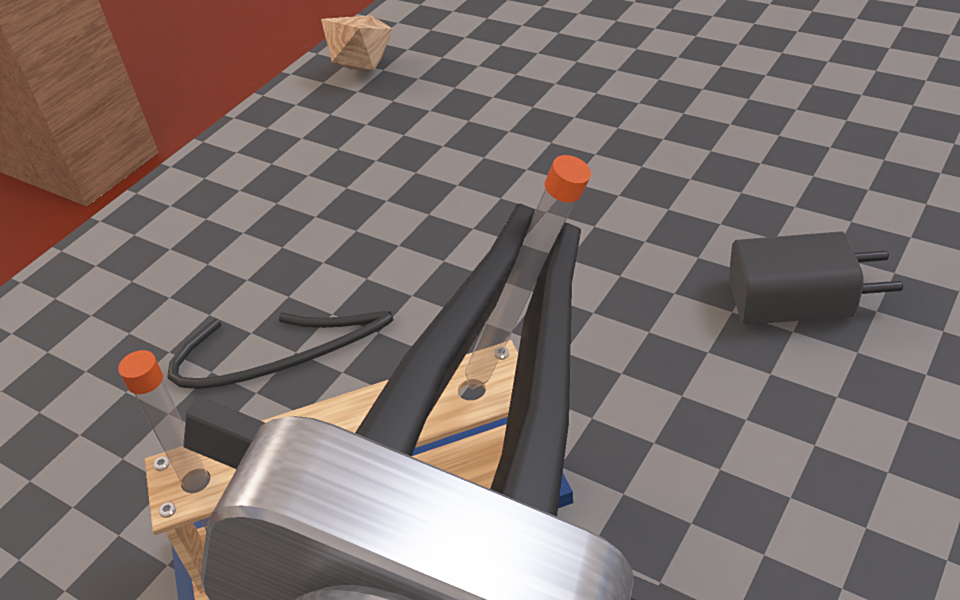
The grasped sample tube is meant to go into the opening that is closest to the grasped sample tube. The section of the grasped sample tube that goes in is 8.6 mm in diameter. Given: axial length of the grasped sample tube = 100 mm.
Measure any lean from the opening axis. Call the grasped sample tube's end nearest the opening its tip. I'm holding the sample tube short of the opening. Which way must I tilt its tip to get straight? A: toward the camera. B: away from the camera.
A
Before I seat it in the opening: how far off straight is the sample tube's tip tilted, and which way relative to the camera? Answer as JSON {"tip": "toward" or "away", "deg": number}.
{"tip": "away", "deg": 9}
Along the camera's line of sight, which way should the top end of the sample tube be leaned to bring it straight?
Away from the camera
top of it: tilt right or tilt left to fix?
left
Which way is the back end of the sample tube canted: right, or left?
It's canted right.
